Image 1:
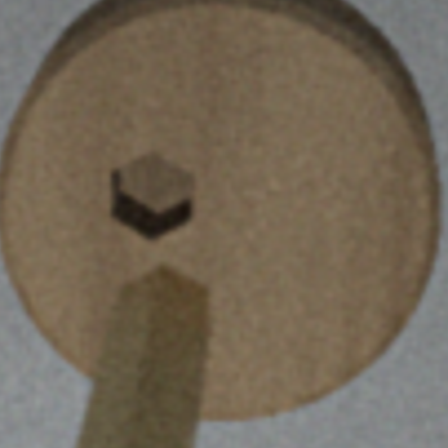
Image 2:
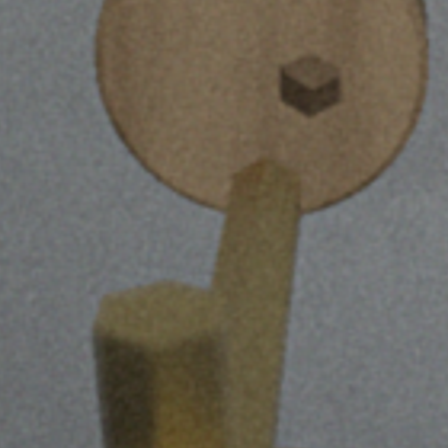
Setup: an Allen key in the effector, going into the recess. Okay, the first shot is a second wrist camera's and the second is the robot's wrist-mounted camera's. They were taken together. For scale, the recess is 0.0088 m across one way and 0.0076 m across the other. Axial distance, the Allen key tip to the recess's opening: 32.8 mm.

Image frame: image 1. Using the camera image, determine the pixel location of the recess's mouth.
[152, 196]

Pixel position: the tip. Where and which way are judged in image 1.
[164, 310]

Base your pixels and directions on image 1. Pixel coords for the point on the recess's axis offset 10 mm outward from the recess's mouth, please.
[145, 226]

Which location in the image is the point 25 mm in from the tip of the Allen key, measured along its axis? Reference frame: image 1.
[142, 423]

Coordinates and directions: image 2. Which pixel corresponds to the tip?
[267, 189]

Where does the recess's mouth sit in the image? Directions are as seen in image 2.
[310, 85]

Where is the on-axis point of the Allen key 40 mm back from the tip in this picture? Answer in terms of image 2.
[238, 379]

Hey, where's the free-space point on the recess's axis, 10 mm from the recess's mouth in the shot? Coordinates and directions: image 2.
[306, 114]

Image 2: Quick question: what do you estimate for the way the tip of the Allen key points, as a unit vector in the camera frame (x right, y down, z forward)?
[0.00, -0.49, 0.87]

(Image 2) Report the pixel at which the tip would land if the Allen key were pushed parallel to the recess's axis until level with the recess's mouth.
[284, 81]

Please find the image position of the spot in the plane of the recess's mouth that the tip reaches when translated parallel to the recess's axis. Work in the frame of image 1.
[186, 200]
